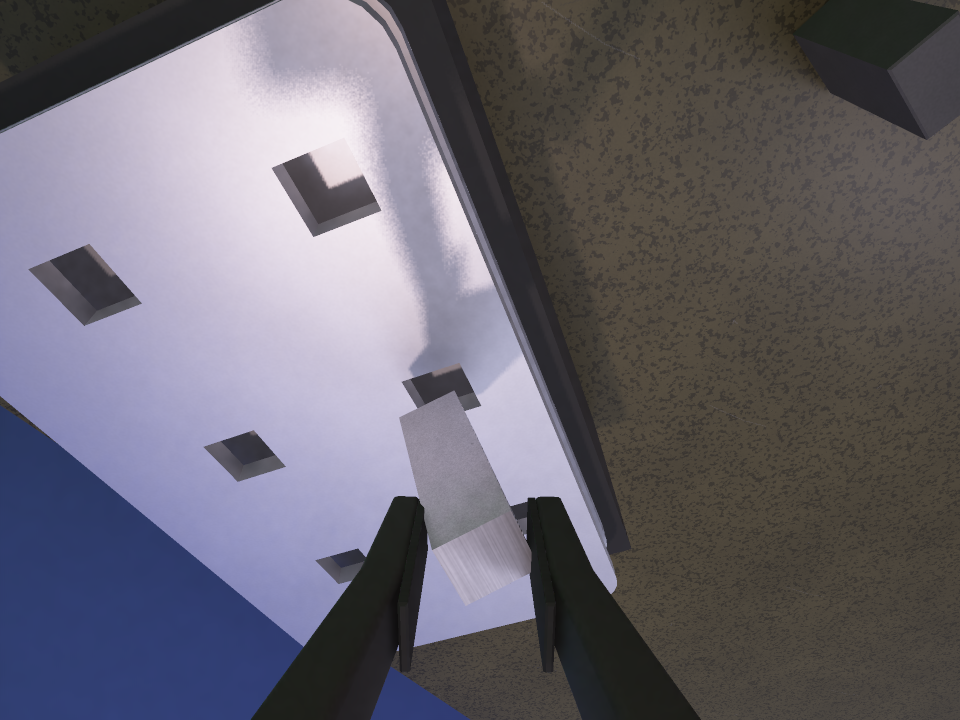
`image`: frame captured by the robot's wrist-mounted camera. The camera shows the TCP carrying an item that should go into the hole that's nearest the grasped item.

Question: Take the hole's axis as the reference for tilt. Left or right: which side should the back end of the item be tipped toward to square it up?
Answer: Left
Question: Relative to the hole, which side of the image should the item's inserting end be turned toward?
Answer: Right
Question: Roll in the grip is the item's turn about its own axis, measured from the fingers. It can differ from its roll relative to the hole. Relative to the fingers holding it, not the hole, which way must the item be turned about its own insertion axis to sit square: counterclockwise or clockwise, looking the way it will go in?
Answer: Clockwise
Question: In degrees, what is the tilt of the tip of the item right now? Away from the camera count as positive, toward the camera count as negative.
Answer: +15°
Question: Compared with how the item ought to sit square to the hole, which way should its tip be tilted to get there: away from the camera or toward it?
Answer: Toward it
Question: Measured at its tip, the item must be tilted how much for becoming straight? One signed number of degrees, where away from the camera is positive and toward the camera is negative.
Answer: -15°
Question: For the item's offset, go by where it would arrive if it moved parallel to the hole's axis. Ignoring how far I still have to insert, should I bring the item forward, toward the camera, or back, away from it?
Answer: I should bring it back.
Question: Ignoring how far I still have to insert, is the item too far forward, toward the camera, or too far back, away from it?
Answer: It's too far forward.
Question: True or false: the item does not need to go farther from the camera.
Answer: False
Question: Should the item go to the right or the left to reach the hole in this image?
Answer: The right
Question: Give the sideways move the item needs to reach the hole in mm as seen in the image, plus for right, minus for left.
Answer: +1 mm
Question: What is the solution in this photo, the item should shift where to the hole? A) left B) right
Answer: B
